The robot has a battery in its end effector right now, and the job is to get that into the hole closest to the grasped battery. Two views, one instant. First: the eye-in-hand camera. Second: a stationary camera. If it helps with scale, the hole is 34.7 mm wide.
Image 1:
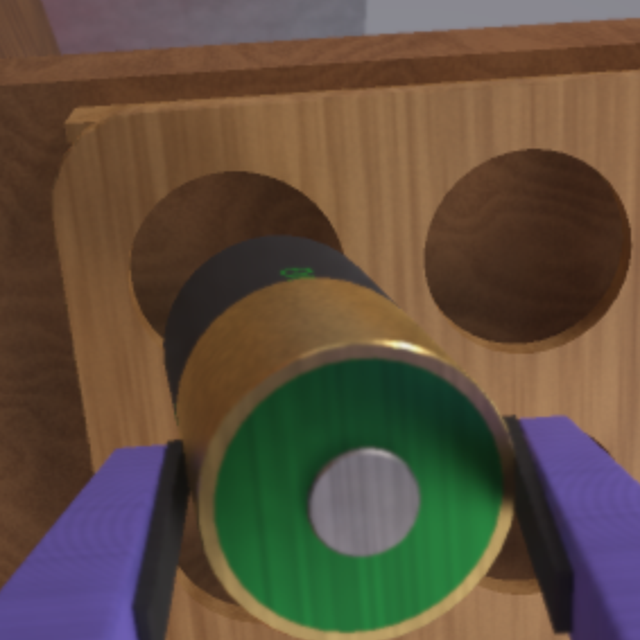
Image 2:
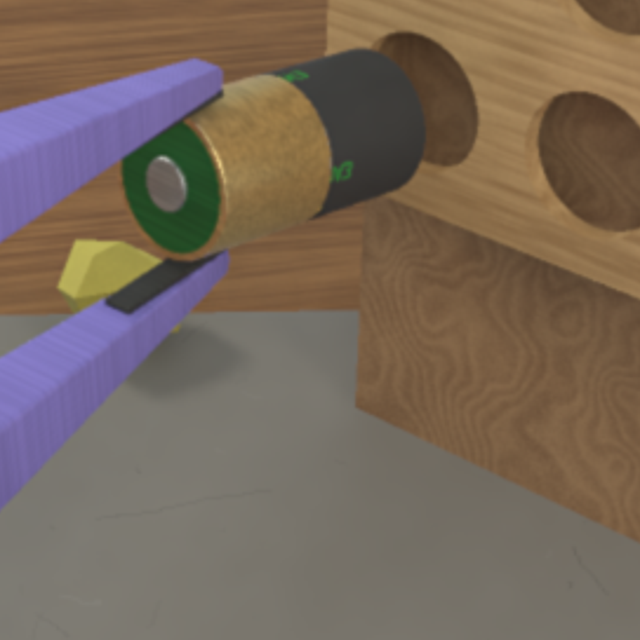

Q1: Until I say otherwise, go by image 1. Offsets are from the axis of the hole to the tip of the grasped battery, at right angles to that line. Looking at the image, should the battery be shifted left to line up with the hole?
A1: Yes

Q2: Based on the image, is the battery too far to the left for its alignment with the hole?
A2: No

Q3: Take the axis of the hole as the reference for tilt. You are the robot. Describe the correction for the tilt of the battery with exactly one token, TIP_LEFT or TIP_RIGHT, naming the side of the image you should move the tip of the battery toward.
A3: TIP_RIGHT

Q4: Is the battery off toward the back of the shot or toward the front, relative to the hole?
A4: Toward the back

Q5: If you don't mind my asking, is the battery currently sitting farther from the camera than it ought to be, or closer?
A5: farther

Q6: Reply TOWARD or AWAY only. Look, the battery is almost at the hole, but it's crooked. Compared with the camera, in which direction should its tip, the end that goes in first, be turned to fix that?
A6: TOWARD

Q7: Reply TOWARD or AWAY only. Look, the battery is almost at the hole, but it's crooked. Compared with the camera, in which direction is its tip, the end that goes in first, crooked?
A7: AWAY

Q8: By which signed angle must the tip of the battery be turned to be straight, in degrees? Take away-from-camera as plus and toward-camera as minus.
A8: -4°
